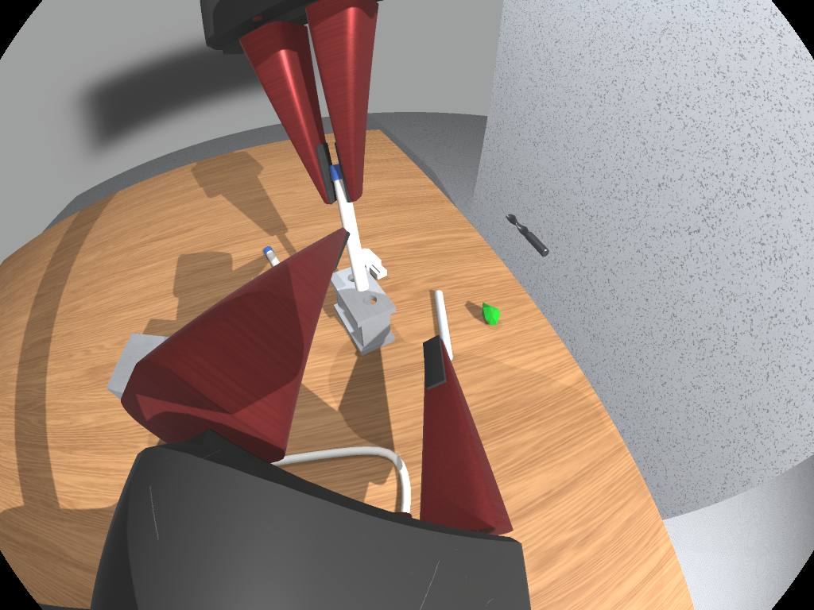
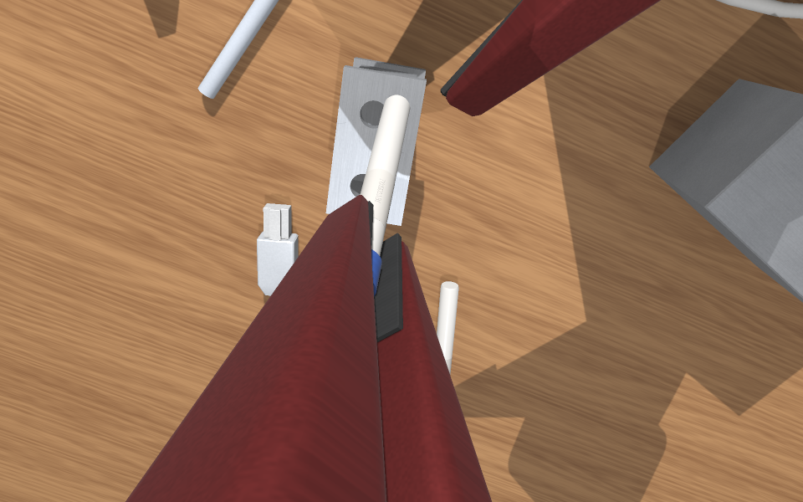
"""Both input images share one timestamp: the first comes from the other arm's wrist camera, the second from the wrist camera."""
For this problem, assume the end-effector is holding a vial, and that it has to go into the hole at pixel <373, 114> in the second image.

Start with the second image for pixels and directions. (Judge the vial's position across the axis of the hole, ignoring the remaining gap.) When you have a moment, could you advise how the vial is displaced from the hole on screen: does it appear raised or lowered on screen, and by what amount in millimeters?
Raised, 7.0 mm

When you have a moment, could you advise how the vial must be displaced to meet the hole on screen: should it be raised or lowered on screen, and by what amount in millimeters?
Lowered, 7.0 mm

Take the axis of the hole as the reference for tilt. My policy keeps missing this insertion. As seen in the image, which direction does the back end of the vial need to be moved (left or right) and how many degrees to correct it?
Right, 5.4 degrees

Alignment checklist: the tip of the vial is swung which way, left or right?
right

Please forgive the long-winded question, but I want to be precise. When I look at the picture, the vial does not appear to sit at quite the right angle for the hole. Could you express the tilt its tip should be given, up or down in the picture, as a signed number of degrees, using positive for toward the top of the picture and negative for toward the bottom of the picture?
-23.4°

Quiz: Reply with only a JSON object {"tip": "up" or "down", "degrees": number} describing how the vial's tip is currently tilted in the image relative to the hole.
{"tip": "up", "degrees": 23.4}

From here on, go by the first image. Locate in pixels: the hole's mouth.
(369, 300)

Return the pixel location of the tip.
(362, 288)

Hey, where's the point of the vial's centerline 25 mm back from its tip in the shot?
(354, 252)

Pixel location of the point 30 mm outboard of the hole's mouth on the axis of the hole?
(368, 268)

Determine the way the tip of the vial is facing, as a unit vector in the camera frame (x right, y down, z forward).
[0.14, 0.89, 0.43]

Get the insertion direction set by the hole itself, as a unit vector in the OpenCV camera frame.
[-0.05, 0.68, 0.73]

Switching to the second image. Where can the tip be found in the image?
(397, 105)

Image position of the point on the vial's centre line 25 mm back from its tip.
(386, 150)

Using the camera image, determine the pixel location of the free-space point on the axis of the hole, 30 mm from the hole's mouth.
(366, 130)

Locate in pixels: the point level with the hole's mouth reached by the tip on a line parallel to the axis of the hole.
(399, 95)

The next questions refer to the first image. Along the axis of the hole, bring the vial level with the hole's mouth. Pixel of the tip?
(364, 311)

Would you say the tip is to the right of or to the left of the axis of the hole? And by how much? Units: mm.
4.5 mm left

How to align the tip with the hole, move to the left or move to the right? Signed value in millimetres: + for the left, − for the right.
-4.5
